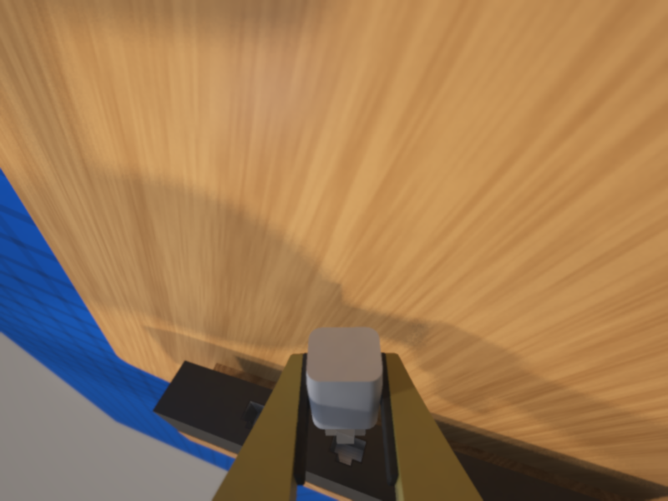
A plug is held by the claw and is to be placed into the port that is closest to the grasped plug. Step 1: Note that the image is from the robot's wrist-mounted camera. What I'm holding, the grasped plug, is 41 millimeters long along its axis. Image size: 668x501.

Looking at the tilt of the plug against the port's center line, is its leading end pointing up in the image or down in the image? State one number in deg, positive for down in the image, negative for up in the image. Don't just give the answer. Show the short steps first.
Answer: Leading end at (345, 424)
30 mm back along its center line: (344, 376)
If it were straight, that would be at (341, 386)
The difference has a component of 10.5 px up in the image
At about 4.11 px/mm, that's 10.5 / 4.11 = 2.6 mm
Its rear end leans asin(2.6 / 30) = 5° that way, so its leading end points down in the image
So: +5

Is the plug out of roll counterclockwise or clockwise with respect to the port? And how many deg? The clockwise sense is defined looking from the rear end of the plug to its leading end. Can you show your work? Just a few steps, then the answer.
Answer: Across its leading end, its midline runs from (326, 424) to (364, 424)
Matched to the port, that would run from (327, 418) to (363, 430)
So it's rolled about 18° counterclockwise
So: 18° counterclockwise

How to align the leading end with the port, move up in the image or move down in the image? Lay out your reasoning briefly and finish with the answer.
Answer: Leading end at (345, 424), port at (347, 446)
Gap along the axis ≈ 31.4 mm
Pushed straight in, it lands at (347, 449)
Its miss has a component of 3.6 px down in the image
Scale that way ≈ 3.02 px/mm
Offset = 3.6 / 3.02 = 1.2 mm
So: up

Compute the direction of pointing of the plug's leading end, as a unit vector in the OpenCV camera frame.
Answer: [0.03, 0.73, 0.68]

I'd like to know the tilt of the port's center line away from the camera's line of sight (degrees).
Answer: 13

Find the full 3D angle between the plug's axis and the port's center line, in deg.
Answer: 5
